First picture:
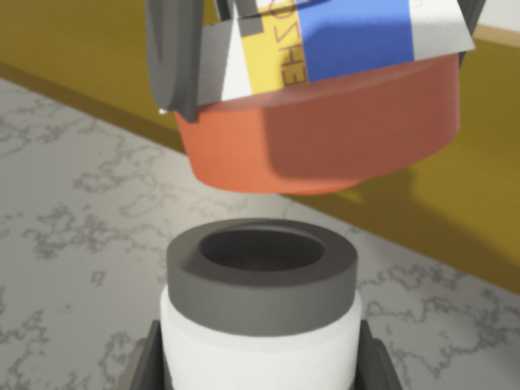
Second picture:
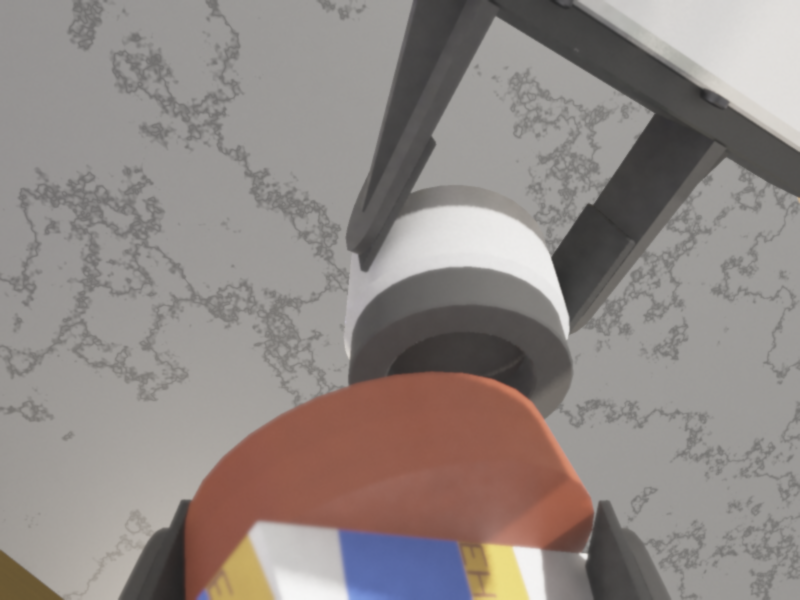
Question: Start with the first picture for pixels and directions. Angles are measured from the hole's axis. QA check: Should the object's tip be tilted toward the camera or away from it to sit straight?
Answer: The tip should be tilted 11° toward the camera.
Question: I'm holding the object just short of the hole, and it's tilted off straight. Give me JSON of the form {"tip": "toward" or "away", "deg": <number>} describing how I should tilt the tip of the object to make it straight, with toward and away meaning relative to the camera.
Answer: {"tip": "toward", "deg": 11}
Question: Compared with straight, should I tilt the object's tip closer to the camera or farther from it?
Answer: Closer to the camera.
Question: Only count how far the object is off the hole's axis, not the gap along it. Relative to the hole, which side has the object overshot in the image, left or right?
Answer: Right
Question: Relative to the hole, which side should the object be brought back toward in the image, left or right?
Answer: Left
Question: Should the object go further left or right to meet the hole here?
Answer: left
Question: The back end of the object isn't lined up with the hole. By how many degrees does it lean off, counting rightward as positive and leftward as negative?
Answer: -12°
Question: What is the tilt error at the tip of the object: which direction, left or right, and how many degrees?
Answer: Right, 12°
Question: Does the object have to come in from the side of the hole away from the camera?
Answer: Yes
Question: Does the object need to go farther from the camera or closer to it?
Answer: Closer to the camera, by 10.8 mm.
